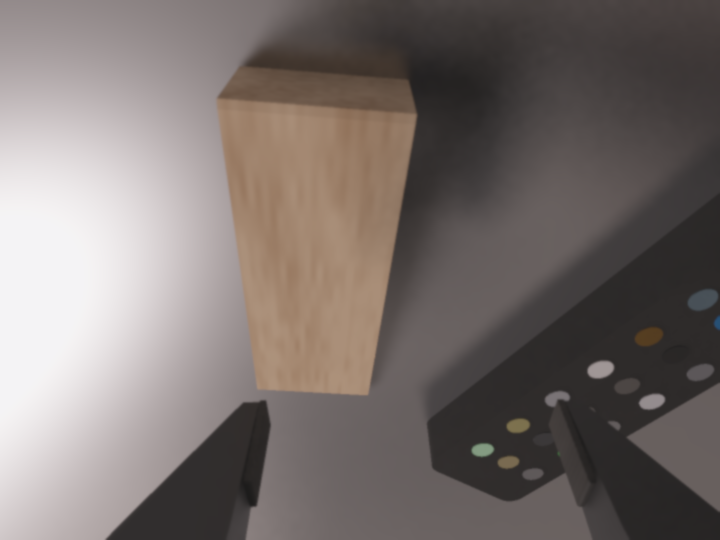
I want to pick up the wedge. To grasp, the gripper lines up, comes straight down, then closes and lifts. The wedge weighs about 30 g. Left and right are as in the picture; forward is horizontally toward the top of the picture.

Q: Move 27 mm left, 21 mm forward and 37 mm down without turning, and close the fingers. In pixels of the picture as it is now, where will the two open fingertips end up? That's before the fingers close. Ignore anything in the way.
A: (176, 243) and (421, 241)

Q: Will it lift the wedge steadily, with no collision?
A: Yes.

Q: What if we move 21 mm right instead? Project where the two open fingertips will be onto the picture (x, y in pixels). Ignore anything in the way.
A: (362, 412) and (646, 411)

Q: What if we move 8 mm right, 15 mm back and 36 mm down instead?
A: (318, 344) and (531, 343)

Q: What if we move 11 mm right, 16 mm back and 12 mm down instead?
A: (323, 414) and (565, 413)

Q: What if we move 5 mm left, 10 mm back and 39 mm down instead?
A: (276, 324) and (488, 323)

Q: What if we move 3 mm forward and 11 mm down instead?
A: (274, 366) and (542, 365)
